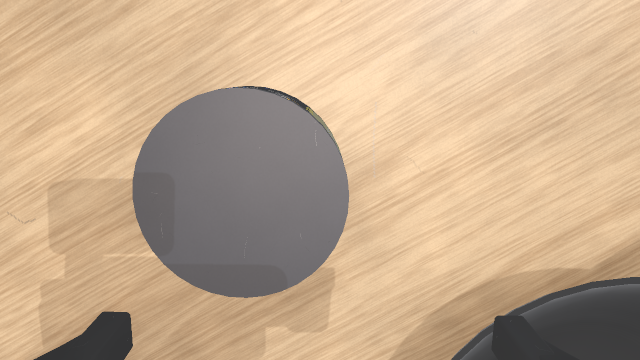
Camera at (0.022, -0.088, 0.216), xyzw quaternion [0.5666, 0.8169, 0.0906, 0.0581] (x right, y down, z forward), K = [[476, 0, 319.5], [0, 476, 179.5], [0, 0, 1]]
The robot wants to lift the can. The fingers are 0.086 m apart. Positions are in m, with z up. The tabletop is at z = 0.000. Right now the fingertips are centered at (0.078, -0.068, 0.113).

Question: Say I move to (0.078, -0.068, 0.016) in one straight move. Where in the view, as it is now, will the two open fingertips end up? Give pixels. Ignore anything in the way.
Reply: (216, 214) and (412, 216)

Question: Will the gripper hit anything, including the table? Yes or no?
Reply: Yes
